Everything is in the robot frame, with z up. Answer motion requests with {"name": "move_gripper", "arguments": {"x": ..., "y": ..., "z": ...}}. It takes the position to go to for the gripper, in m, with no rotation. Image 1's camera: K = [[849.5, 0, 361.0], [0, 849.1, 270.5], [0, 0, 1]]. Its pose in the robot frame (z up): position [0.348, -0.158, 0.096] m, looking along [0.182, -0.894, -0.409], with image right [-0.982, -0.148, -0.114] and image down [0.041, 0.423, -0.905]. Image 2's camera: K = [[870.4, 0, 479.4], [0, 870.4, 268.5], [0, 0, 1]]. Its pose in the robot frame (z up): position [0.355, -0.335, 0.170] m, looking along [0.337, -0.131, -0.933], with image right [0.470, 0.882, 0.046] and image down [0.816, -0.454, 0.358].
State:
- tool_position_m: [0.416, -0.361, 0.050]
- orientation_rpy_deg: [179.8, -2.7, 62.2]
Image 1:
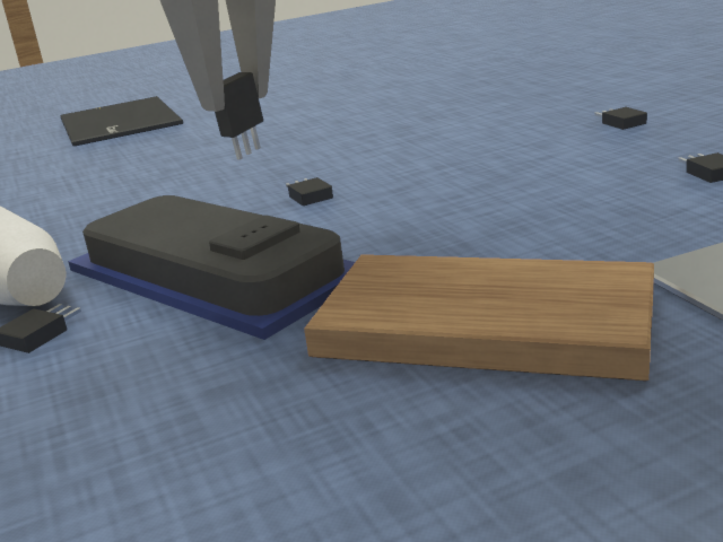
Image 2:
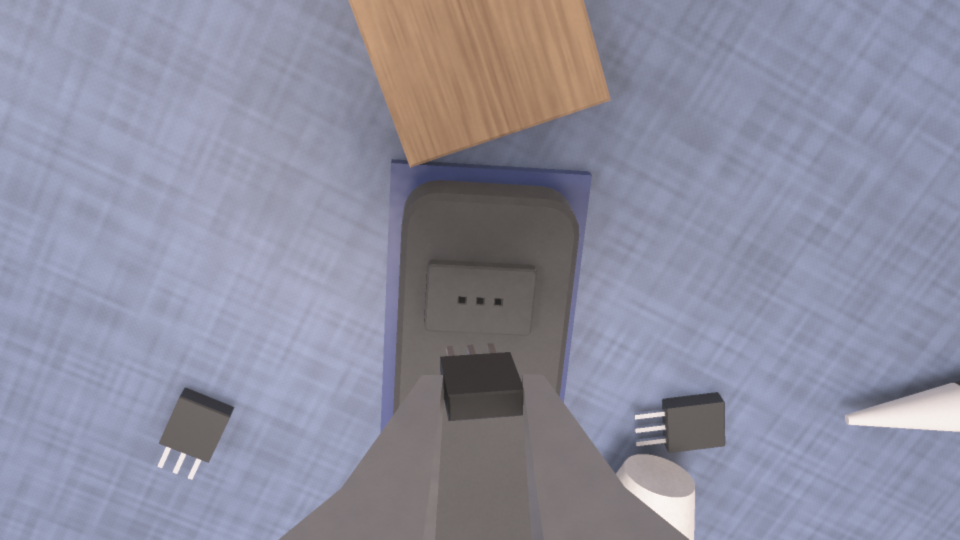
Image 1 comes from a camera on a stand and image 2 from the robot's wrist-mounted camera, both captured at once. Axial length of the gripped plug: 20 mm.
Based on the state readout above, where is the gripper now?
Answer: [0.416, -0.361, 0.050]

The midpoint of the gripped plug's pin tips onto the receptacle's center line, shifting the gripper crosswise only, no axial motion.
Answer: {"name": "move_gripper", "arguments": {"x": 0.418, "y": -0.359, "z": 0.050}}
